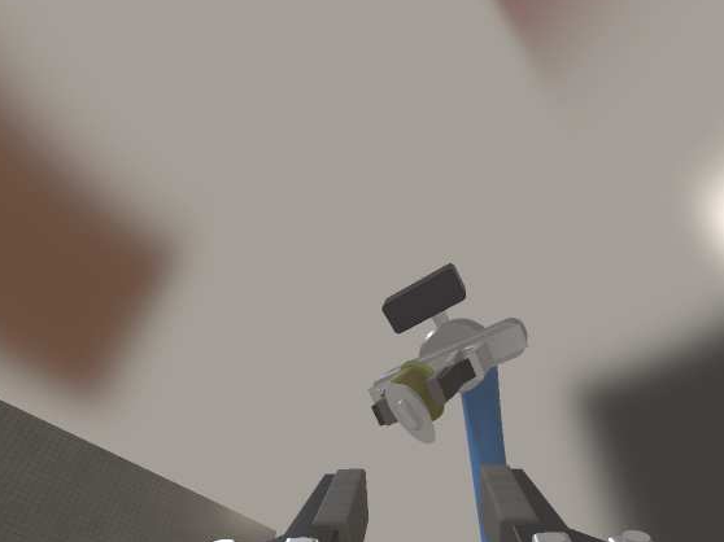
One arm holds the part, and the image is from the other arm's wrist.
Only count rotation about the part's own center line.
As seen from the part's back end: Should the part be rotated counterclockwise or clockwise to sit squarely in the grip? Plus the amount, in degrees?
counterclockwise, 8°
